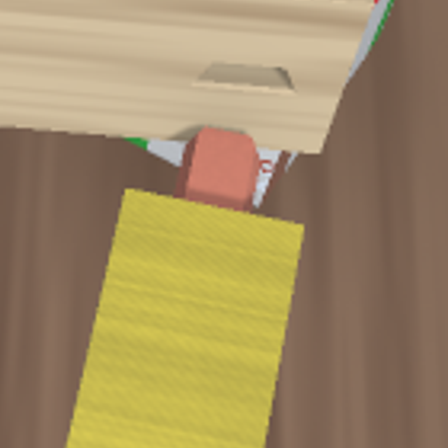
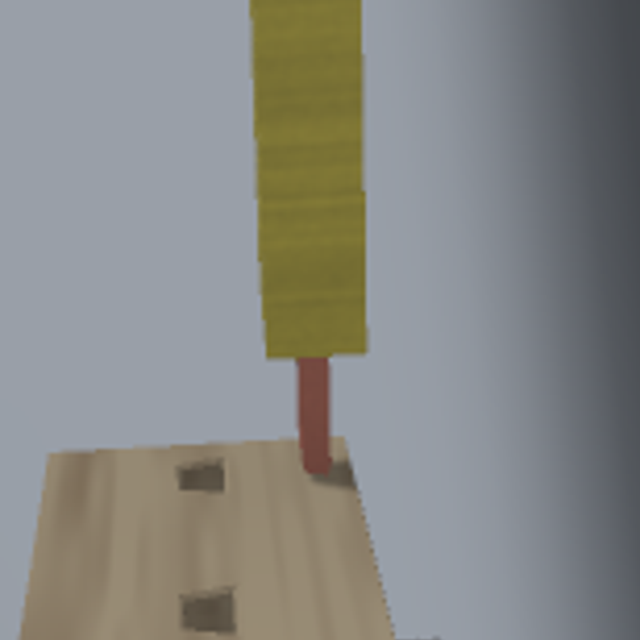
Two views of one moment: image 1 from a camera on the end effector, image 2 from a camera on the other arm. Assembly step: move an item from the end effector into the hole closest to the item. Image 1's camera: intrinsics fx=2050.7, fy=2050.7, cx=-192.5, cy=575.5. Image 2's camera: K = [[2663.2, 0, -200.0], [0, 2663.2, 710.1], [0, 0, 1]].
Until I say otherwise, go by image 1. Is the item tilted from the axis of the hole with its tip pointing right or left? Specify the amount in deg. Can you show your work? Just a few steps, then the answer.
Tip at (226, 136)
30 mm back along its center line: (168, 419)
If it were straight, that would be at (217, 427)
The difference has a component of 48.8 px left
At about 12.16 px/mm, that's 48.8 / 12.16 = 4.0 mm
Its rear end leans asin(4.0 / 30) = 8° that way, so its tip points right
Answer: 8 deg right
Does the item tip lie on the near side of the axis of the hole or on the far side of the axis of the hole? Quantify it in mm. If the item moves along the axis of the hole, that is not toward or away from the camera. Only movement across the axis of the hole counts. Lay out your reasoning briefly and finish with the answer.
Image 1: tip at (226, 136), hole at (246, 77)
Image 2: tip at (314, 459), hole at (203, 475)
Let g be the gap along the axis, d the offset away from image 1's camera, and s the offset to the right in image 1
s ≈ -1.5 mm
In image 1 it looks 5.1 mm out along the axis: 0.78 g + 0.63 d = 5.1
In image 2 it looks 7.3 mm across the axis (right is positive): 0.99 d - 0.16 s = 7.3
Solving: g = 0.8 mm, d = 7.1 mm
Answer: 7.1 mm to the far side
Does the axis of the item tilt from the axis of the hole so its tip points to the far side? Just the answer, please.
yes
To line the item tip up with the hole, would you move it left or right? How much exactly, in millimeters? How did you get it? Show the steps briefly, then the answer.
Tip at (226, 136), hole at (246, 77)
Gap along the axis ≈ 0.8 mm
Pushed straight in, it lands at (227, 129)
Its miss has a component of 17.8 px left
Scale that way ≈ 11.57 px/mm
Offset = 17.8 / 11.57 = 1.5 mm
Answer: 1.5 mm right
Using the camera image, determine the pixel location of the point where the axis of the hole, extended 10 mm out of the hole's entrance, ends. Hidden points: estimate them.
(243, 172)
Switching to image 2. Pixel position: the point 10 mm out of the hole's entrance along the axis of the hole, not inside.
(197, 326)
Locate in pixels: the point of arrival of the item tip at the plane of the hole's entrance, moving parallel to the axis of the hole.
(314, 470)
